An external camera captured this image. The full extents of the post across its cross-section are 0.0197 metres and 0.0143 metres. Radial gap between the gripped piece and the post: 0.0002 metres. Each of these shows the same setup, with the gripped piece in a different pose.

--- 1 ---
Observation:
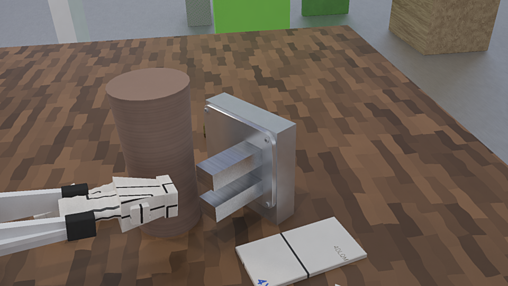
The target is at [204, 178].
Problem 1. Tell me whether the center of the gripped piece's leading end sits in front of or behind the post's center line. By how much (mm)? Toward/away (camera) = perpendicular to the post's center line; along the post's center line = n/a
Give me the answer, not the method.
0.0 mm

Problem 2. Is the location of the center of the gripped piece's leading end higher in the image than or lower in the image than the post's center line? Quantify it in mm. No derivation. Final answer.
0.0 mm

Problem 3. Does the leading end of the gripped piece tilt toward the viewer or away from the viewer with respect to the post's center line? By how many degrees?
toward, 9°

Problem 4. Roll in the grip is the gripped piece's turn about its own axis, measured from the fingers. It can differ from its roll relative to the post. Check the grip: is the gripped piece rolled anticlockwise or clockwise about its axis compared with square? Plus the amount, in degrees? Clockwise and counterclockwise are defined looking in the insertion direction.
0°

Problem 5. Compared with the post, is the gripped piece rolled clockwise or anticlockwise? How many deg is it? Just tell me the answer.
anticlockwise, 2°

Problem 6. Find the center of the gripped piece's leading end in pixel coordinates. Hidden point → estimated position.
[172, 195]

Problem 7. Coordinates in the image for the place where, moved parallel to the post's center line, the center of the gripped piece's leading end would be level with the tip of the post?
[204, 178]

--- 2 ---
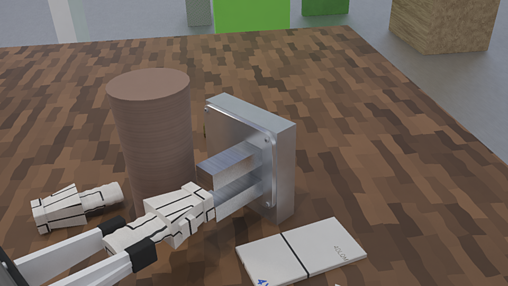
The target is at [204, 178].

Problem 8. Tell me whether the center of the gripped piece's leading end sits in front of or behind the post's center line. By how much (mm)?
in front, 2.4 mm

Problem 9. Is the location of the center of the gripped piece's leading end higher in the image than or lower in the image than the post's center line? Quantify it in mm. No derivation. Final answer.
lower, 12.7 mm

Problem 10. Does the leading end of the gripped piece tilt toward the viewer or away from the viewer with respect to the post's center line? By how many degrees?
away, 1°

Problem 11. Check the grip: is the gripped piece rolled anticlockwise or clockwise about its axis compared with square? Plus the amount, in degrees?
clockwise, 4°

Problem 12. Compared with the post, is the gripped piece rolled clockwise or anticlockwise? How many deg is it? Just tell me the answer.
anticlockwise, 1°

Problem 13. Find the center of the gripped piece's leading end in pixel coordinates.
[202, 199]

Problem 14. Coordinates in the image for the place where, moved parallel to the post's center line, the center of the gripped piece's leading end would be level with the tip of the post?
[214, 192]

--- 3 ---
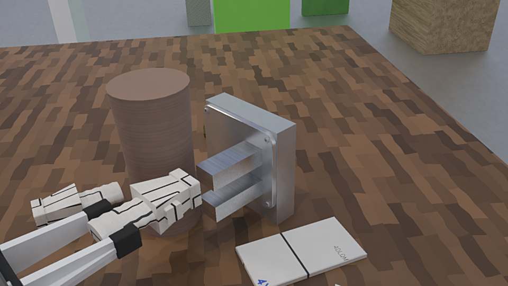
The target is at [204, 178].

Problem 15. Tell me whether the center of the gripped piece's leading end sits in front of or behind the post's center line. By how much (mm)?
0.0 mm

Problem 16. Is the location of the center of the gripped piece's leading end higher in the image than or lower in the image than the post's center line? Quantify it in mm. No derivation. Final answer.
0.0 mm

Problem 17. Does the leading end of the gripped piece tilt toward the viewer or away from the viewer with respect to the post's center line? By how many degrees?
0°

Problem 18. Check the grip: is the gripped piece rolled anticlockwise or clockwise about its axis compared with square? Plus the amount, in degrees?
0°

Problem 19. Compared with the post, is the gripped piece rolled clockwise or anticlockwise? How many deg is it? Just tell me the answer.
0°

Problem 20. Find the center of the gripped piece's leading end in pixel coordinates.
[190, 185]

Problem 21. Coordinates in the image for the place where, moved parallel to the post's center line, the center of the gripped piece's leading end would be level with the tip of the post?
[204, 178]

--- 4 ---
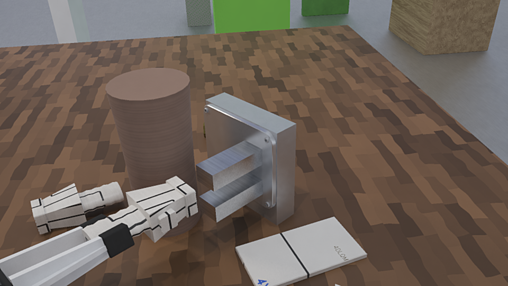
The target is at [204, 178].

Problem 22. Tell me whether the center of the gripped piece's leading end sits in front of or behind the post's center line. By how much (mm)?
behind, 3.4 mm

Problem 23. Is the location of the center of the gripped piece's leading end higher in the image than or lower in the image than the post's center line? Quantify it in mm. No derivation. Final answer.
lower, 4.0 mm

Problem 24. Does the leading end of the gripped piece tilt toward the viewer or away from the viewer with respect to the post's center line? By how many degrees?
toward, 2°

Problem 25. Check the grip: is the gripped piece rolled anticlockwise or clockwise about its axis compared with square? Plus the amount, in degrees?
clockwise, 20°

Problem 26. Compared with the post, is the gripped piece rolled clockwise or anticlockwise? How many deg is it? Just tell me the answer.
anticlockwise, 1°

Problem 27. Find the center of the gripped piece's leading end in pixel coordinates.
[186, 193]

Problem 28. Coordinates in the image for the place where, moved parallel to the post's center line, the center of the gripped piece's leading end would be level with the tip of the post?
[205, 183]

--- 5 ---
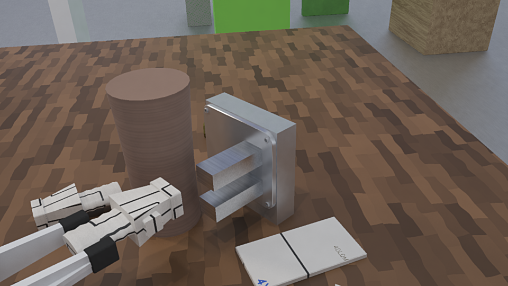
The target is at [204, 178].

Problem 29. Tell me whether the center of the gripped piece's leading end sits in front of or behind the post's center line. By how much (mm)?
0.0 mm

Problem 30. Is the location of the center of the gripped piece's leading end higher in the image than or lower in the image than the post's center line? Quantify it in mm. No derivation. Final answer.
0.0 mm

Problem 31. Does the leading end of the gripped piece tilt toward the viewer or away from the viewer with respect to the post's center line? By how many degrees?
0°

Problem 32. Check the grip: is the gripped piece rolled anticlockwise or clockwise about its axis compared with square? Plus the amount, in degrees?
0°

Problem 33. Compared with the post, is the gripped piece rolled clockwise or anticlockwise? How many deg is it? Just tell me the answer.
0°

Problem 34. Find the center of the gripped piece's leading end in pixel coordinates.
[171, 195]

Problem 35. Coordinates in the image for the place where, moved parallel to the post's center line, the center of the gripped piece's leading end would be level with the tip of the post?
[204, 178]

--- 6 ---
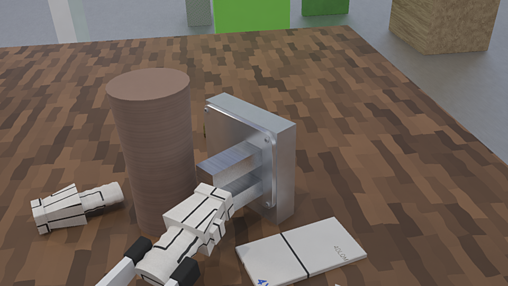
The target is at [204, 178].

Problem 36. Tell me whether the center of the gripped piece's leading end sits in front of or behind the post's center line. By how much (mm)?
in front, 16.1 mm

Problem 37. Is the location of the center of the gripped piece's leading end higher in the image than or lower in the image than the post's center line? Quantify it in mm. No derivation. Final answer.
lower, 16.6 mm

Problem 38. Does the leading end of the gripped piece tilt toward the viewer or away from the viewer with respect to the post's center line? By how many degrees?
away, 7°

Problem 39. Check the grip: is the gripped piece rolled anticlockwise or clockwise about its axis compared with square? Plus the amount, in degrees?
anticlockwise, 1°

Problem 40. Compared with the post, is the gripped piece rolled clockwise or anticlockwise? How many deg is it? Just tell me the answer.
clockwise, 2°

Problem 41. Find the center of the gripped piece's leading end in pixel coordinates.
[217, 197]

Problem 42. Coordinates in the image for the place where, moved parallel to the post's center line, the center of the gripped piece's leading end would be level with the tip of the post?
[225, 193]

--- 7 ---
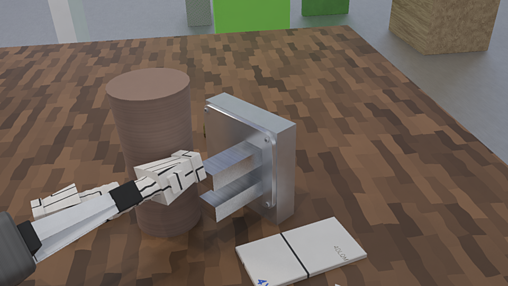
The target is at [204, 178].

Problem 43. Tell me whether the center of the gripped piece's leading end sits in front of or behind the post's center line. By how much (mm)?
behind, 1.1 mm

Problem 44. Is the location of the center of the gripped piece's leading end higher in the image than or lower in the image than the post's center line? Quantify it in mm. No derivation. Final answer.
higher, 13.3 mm

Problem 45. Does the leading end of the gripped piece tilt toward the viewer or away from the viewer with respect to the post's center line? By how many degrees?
away, 2°

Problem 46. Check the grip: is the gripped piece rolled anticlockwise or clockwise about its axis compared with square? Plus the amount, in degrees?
clockwise, 25°

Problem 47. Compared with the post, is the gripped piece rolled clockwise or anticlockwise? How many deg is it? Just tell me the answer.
anticlockwise, 17°

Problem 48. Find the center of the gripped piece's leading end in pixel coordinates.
[193, 163]

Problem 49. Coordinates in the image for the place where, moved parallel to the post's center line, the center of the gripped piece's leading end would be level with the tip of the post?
[195, 162]

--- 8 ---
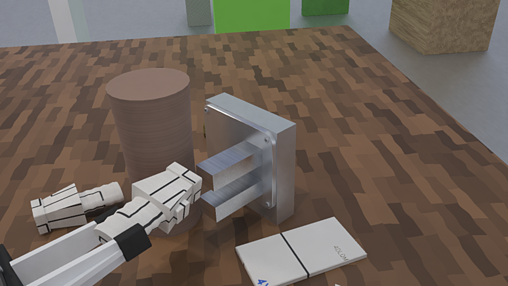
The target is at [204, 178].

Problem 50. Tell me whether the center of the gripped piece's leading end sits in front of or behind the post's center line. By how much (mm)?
in front, 3.5 mm

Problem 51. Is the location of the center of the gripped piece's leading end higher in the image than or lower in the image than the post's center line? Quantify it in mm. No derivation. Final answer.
higher, 4.8 mm

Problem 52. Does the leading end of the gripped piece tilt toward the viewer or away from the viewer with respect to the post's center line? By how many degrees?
away, 11°

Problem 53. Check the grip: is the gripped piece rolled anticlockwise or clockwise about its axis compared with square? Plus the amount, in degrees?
clockwise, 29°

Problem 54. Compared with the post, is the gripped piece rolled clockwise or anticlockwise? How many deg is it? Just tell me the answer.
clockwise, 14°

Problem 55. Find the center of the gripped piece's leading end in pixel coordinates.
[187, 179]

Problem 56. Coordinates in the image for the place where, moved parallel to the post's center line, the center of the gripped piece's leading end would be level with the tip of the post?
[203, 171]
